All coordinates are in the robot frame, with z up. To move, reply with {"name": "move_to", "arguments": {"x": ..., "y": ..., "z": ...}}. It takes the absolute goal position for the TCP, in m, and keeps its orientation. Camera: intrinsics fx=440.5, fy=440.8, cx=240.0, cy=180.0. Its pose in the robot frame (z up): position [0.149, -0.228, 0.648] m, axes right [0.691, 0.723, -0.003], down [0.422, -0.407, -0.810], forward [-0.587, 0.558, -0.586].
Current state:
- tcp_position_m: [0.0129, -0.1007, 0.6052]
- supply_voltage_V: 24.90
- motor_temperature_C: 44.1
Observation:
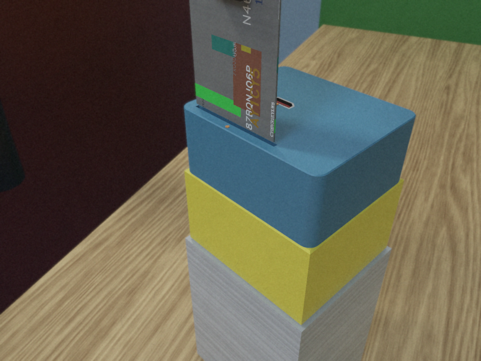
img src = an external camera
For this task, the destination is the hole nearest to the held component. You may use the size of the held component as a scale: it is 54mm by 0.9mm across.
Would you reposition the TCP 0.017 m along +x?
{"name": "move_to", "arguments": {"x": 0.0299, "y": -0.1007, "z": 0.6052}}
